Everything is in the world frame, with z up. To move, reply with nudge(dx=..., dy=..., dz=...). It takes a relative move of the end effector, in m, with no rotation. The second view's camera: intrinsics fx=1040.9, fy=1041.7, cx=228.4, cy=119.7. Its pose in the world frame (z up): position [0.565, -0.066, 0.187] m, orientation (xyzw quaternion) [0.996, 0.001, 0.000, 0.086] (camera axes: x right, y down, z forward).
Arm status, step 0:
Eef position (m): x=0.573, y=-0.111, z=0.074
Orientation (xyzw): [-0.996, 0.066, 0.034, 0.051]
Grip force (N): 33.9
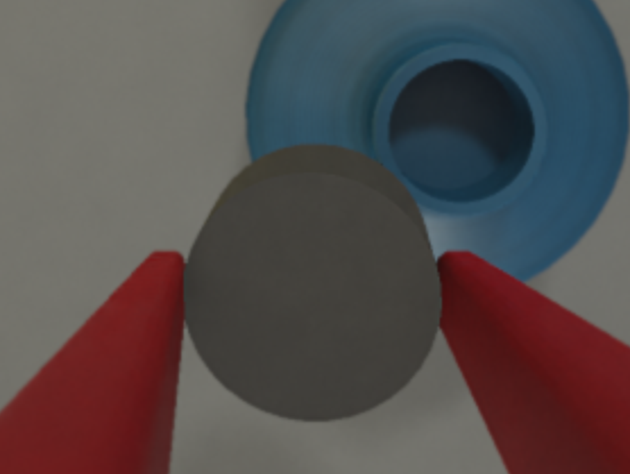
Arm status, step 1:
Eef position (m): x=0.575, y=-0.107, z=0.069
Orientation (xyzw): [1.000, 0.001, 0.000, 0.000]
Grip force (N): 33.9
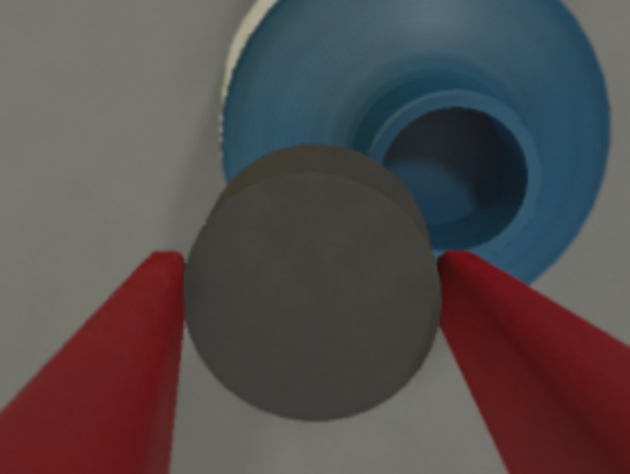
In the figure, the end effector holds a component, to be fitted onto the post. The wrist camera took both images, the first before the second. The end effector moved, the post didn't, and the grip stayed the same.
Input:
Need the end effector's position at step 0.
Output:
x=0.573, y=-0.111, z=0.074

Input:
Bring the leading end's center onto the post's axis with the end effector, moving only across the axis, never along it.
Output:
nudge(dx=0.018, dy=0.009, dz=0.000)
